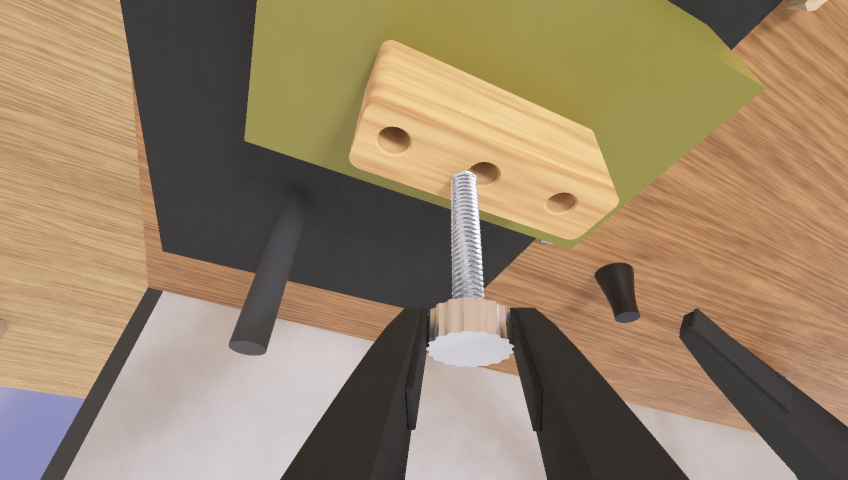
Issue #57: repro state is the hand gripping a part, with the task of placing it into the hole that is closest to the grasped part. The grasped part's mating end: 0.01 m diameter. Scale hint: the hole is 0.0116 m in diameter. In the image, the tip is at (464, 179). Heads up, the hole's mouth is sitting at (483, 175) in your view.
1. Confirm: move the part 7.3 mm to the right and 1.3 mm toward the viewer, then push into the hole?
Yes. It's already straight, so go ahead.

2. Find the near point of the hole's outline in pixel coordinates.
(482, 163)

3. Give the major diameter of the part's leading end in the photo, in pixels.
25 px

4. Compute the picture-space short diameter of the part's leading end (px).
19 px

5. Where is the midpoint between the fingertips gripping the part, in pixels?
(468, 322)

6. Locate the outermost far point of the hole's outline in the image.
(483, 186)

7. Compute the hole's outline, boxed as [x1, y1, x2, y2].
[467, 163, 498, 186]

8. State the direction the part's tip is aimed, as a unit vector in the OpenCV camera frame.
[0.03, -0.78, 0.63]

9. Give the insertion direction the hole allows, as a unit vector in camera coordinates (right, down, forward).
[0.03, -0.78, 0.63]

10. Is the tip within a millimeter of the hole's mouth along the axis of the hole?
Yes

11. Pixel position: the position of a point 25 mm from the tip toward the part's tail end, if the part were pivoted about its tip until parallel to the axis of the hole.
(465, 229)

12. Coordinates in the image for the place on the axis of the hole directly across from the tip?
(483, 175)

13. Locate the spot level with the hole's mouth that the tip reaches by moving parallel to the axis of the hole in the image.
(464, 179)
